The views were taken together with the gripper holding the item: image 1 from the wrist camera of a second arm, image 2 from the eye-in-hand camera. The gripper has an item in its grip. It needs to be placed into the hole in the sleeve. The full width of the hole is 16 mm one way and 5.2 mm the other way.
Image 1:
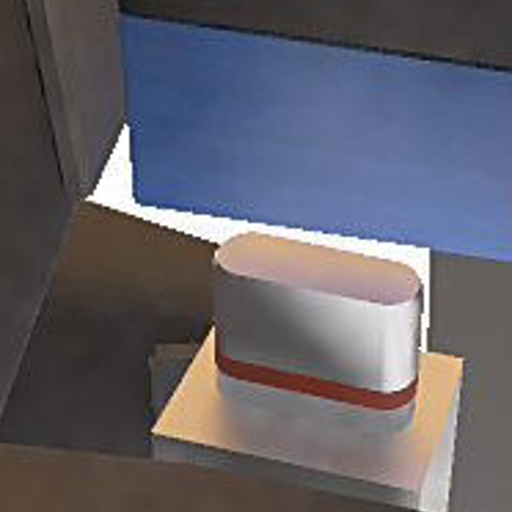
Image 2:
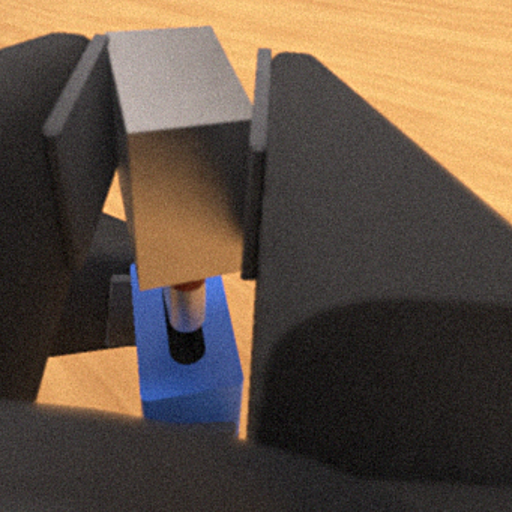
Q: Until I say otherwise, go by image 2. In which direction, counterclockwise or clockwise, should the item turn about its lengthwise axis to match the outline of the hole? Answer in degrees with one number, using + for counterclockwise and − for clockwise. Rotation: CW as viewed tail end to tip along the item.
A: -5
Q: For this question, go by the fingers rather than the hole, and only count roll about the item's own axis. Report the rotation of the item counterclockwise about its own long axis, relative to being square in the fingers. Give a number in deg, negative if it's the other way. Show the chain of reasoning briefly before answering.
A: Across its tip, its midline runs from x=163, y=291 to x=195, y=285
Square in the fingers, that would run from x=163, y=287 to x=195, y=289
So it's rolled about 19° counterclockwise
Answer: 19
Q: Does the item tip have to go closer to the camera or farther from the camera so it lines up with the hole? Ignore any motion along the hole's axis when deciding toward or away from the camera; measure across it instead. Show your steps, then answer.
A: Image 2: tip at x=179, y=288, hole at x=183, y=318
Image 1: tip at x=318, y=267, hole at x=353, y=163
Let g be the gap along the axis, d the offset away from image 2's camera, and s the offset to the right in image 2
s ≈ -0.4 mm
In image 2 it looks 4.0 mm out along the axis: 0.61 g + 0.79 d = 4.0
In image 1 it looks -2.1 mm across the axis (right is positive): 0.99 d + 0.12 s = -2.1
Solving: g = 9.2 mm, d = -2.1 mm
Answer: farther
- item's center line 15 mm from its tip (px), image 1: x=315, y=413
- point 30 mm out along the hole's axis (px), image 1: x=341, y=460
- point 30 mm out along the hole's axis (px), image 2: x=180, y=160
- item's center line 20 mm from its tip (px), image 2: x=177, y=176
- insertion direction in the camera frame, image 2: [-0.10, 0.79, 0.60]
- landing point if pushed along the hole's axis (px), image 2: x=180, y=330
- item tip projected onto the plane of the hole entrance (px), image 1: x=321, y=164
